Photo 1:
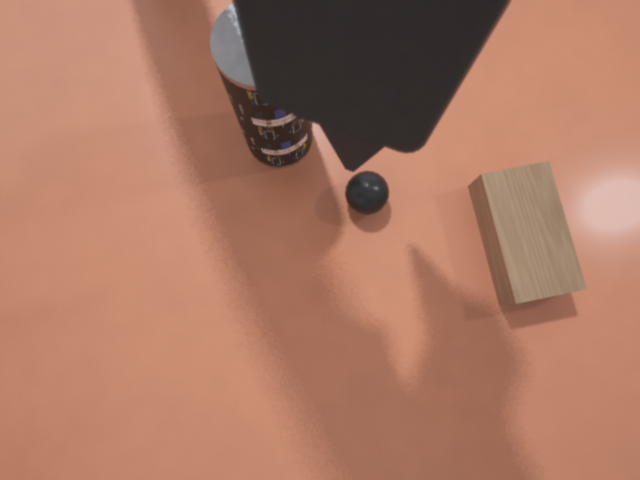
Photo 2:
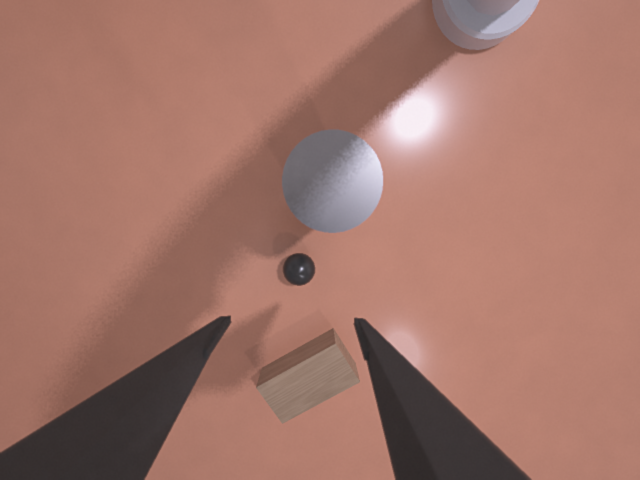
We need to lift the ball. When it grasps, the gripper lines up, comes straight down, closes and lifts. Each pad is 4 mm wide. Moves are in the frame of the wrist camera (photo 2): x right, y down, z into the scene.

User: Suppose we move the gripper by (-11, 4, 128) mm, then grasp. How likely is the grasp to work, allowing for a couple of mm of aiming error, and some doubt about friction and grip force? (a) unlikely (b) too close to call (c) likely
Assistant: a
